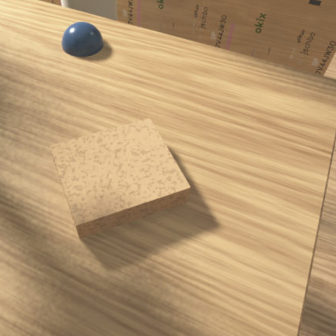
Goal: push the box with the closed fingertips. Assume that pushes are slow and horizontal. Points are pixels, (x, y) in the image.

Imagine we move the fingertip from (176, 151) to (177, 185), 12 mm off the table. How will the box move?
It slides, and turns clockwise by about 10° (seen from above).
